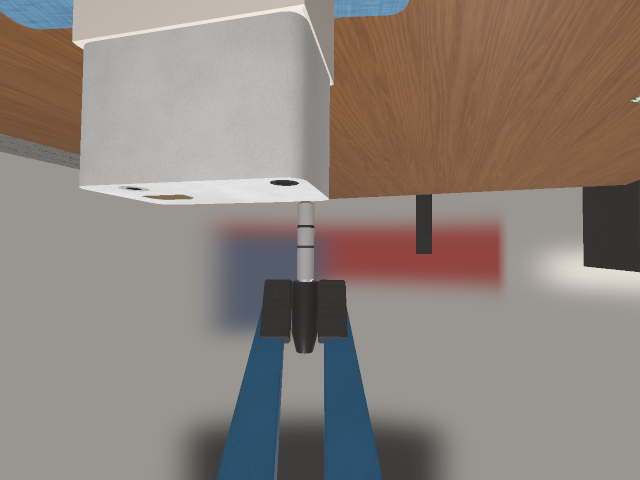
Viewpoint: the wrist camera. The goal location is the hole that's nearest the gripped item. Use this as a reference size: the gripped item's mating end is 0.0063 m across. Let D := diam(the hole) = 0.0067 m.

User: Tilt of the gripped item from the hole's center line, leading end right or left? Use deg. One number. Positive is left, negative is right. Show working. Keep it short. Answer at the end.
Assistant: Leading end at [306, 201]
50 mm back along its center line: [304, 335]
If it were straight, that would be at [304, 335]
The difference has a component of 0.0 px right
At about 2.68 px/mm, that's 0.0 / 2.68 = 0.0 mm
Its rear end leans asin(0.0 / 50) = 0° that way
Answer: 0
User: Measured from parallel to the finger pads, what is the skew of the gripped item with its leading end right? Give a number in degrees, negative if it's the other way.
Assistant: 0
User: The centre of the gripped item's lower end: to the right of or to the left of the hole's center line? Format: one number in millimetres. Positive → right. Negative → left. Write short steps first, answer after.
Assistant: Leading end at [306, 201], hole at [284, 182]
Gap along the axis ≈ 7.1 mm
Pushed straight in, it lands at [306, 183]
Its miss has a component of 21.9 px right
Scale that way ≈ 2.65 px/mm
Offset = 21.9 / 2.65 = 8.3 mm
Answer: 8.3
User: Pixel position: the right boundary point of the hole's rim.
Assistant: [293, 183]
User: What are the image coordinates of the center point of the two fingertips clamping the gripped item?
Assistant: [305, 283]
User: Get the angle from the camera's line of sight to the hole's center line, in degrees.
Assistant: 79
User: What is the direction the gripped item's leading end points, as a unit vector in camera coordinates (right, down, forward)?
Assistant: [0.01, -1.00, 0.03]
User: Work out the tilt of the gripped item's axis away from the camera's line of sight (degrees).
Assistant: 82
